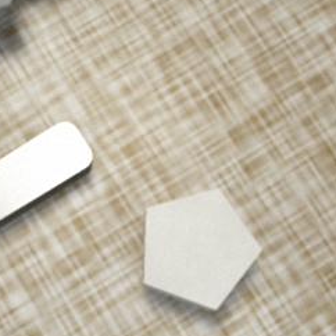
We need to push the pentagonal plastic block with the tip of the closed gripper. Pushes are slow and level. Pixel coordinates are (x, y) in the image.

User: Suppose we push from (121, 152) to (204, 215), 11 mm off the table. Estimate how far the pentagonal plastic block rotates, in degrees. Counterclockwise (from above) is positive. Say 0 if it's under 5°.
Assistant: -21
